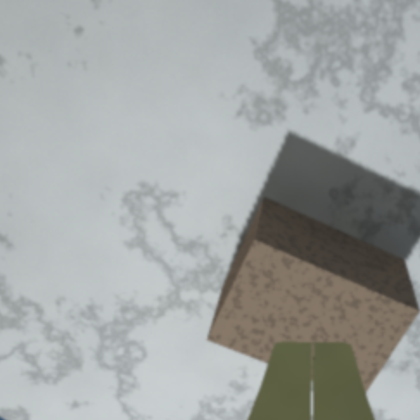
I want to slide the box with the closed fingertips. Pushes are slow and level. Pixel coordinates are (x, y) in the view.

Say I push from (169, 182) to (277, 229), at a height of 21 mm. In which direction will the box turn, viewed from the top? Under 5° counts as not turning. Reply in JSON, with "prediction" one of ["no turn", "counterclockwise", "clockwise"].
{"prediction": "clockwise"}
